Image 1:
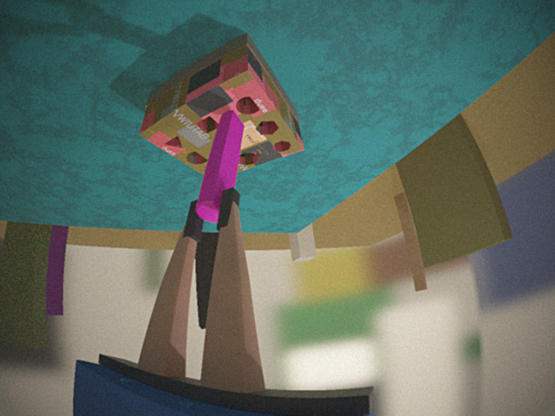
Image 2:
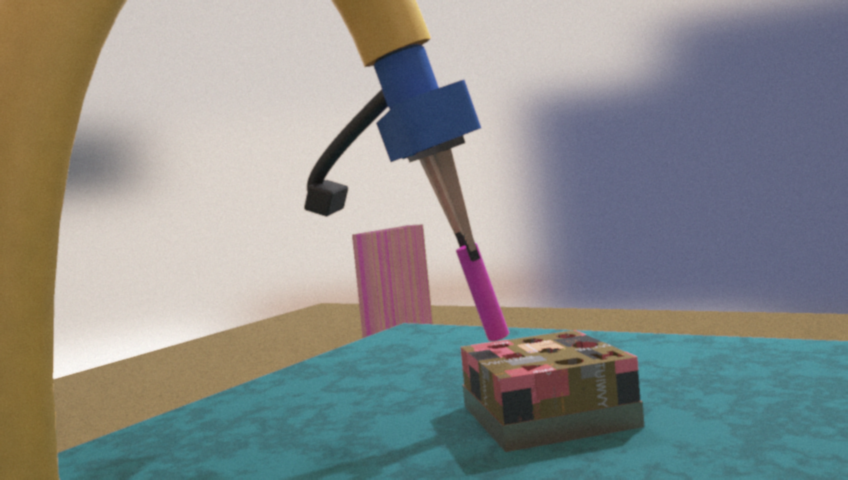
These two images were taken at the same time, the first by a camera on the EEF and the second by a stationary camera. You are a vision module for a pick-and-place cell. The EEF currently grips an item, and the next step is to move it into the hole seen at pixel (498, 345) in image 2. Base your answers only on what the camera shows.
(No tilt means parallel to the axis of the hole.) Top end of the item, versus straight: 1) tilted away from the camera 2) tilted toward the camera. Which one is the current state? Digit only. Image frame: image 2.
2

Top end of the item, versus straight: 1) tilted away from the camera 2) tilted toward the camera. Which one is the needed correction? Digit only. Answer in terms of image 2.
1

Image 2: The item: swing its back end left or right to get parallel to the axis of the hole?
right

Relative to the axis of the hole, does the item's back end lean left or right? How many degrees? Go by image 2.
left, 14 deg

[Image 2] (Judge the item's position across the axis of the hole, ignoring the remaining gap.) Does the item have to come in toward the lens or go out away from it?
out

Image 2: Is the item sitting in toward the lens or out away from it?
in
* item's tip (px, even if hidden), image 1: [233, 120]
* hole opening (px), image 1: [248, 105]
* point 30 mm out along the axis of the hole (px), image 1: [250, 136]
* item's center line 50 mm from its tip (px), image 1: [222, 168]
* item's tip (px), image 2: [498, 337]
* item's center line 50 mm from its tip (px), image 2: [478, 281]
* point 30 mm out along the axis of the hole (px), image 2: [495, 311]
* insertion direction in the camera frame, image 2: [0.10, 0.99, 0.07]
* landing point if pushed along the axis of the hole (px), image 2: [499, 349]
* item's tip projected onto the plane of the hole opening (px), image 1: [233, 110]

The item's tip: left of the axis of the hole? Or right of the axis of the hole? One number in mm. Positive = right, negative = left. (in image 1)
-12

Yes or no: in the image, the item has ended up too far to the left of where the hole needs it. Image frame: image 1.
Yes

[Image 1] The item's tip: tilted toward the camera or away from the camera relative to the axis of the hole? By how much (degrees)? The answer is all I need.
away, 13 deg
